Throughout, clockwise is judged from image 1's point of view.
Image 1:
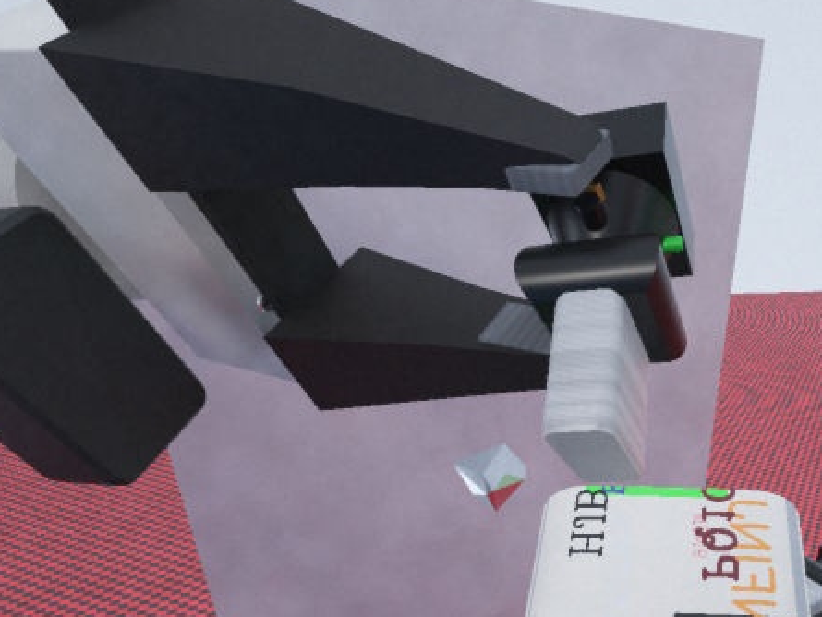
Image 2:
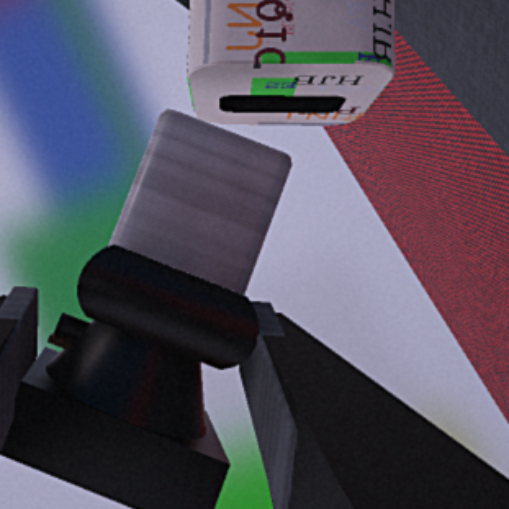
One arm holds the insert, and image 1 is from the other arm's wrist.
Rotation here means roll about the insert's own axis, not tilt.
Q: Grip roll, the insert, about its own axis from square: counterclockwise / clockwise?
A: Counterclockwise
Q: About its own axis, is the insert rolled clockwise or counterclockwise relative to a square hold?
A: Counterclockwise
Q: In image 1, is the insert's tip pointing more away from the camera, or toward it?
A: Toward
